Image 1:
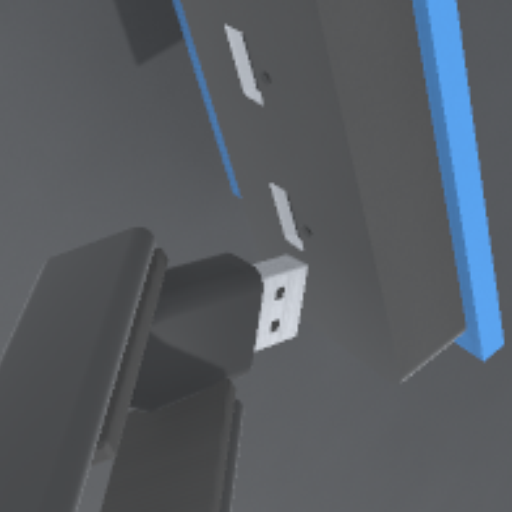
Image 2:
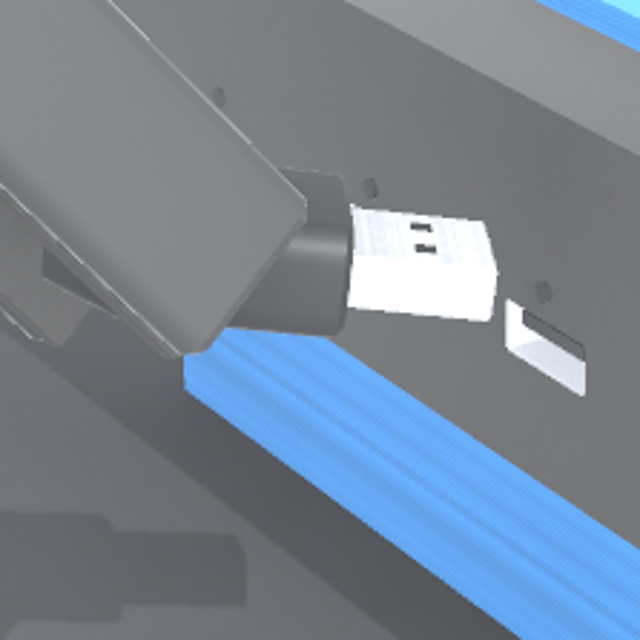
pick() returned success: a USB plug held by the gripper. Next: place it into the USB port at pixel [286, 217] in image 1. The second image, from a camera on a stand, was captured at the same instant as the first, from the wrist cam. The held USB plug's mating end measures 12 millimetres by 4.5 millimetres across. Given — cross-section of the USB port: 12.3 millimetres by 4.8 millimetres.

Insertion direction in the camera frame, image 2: [0.83, -0.30, 0.48]
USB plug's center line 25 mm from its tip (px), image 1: (168, 336)
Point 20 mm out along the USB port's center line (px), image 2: (346, 401)
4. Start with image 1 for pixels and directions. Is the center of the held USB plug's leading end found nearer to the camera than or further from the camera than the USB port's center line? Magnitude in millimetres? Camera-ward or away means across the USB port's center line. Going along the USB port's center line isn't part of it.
Nearer, 4.5 mm
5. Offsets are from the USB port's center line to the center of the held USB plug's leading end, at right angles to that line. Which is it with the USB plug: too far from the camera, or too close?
Too close to the camera, 4.5 mm.
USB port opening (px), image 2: (545, 347)
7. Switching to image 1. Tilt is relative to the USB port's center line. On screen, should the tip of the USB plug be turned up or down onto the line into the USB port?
up
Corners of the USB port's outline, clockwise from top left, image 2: (506, 298), (585, 346), (584, 398), (506, 348)
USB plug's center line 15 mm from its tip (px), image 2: (307, 252)
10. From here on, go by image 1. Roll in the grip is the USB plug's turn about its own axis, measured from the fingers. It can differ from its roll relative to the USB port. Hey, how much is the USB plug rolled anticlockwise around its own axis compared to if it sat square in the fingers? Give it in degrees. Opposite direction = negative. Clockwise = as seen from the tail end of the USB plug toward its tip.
-21
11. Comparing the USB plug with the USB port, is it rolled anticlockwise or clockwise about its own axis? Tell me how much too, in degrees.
0°
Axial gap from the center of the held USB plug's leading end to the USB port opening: 8.5 mm
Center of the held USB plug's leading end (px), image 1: (292, 295)
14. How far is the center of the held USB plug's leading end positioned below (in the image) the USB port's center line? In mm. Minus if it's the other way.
10.2
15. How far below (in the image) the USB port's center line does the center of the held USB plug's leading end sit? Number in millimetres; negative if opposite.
10.2
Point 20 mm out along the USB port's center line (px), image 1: (185, 287)
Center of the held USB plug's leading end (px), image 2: (488, 271)
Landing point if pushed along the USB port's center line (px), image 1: (334, 264)
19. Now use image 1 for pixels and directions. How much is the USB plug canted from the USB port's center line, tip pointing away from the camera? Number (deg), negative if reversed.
26
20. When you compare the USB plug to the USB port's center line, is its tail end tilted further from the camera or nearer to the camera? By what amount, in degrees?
Nearer, 26°
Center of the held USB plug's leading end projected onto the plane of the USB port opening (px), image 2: (572, 249)
